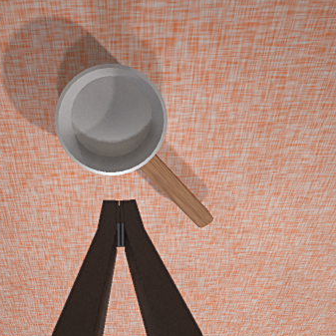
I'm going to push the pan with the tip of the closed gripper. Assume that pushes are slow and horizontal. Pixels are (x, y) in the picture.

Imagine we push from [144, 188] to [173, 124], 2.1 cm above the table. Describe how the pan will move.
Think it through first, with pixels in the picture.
In the picture, it goes mostly up.
The center of mass is at [119, 129].
The push's line passes right of the center of mass.
Pushing up, right of the center of mass, turns it counterclockwise.
Answer: It slides, and turns counterclockwise by about 55° (seen from above).
